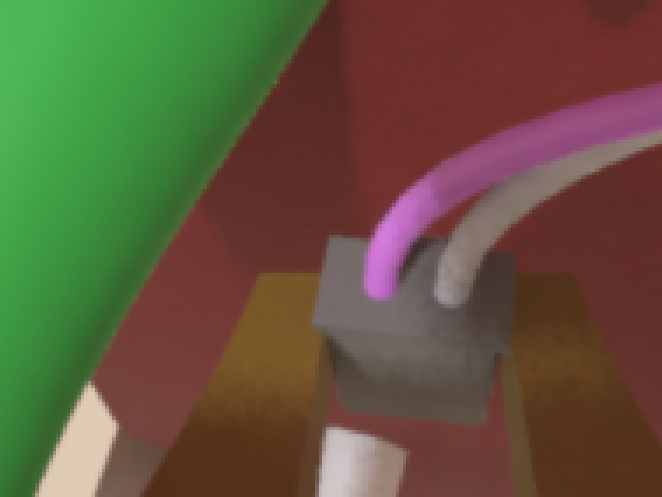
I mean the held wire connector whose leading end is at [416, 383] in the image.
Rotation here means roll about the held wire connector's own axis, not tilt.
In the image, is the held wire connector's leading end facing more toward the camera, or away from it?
Away
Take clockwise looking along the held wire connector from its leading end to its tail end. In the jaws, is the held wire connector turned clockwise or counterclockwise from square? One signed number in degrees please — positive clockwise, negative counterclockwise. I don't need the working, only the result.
-6
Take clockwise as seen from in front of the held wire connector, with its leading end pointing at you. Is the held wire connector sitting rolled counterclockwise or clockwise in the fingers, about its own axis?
Counterclockwise
